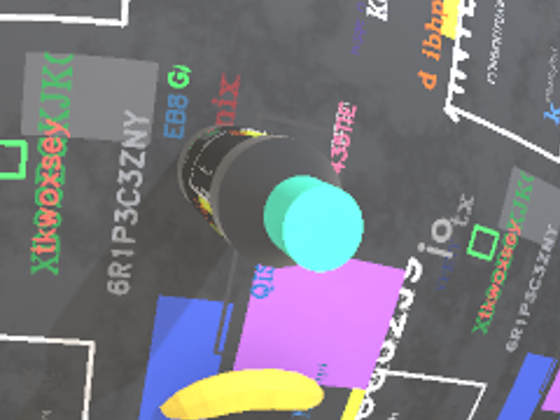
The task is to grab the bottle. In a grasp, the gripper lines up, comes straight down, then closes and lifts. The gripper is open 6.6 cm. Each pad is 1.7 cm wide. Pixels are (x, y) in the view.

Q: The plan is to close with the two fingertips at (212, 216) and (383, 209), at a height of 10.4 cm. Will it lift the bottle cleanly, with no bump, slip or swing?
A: Yes
